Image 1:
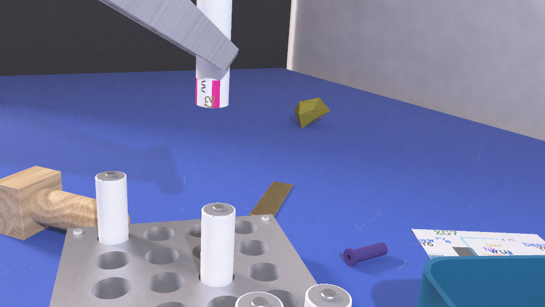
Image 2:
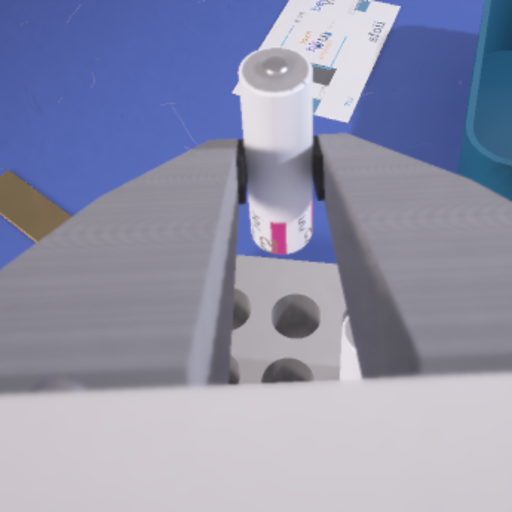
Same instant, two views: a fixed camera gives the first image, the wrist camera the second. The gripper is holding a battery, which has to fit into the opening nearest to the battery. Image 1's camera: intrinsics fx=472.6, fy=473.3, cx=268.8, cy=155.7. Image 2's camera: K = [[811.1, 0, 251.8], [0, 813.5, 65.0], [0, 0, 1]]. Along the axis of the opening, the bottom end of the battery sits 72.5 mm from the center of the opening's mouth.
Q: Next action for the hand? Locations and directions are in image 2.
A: It's lined up and straight, so slide it straight in.
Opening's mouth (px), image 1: (208, 251)
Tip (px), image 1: (212, 104)
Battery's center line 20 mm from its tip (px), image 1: (213, 58)
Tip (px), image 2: (281, 229)
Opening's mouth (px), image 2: (288, 383)
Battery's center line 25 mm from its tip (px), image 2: (278, 157)
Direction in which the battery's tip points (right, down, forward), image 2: [0.05, 0.75, 0.66]
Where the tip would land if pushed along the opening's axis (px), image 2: (287, 383)
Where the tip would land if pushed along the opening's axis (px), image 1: (208, 251)
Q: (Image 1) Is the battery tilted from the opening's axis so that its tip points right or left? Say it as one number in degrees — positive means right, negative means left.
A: 0
